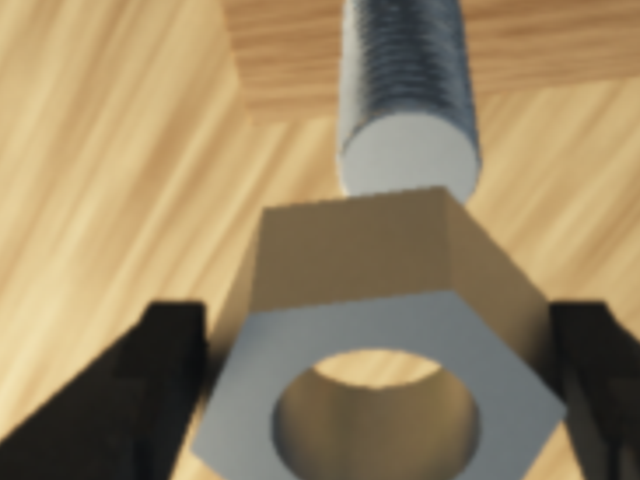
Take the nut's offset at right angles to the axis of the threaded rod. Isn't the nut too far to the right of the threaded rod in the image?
No
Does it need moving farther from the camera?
Yes.
